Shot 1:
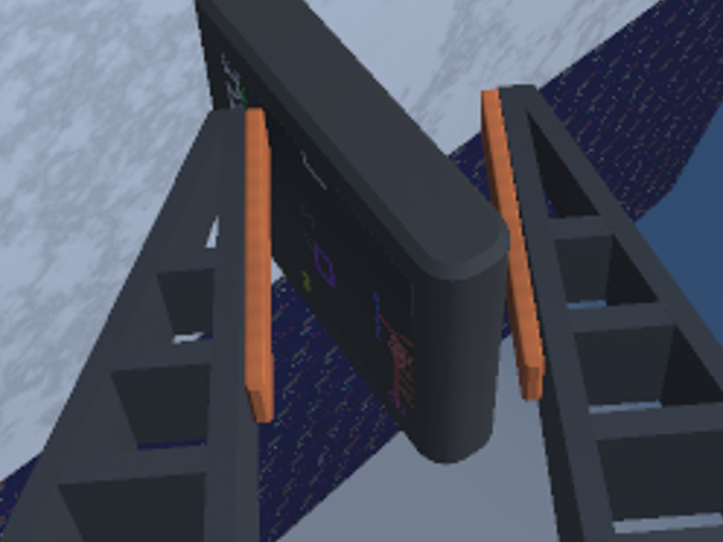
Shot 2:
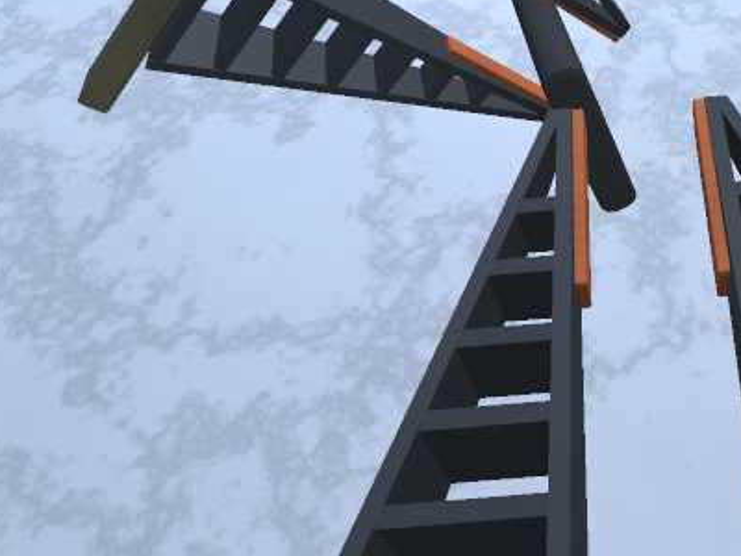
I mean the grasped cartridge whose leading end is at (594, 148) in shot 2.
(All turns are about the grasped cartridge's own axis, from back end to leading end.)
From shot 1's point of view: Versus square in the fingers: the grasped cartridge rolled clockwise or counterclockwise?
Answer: Counterclockwise

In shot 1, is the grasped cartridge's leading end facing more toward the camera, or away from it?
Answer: Away

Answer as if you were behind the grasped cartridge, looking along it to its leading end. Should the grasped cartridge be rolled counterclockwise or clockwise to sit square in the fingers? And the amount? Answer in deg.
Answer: Clockwise, 30°
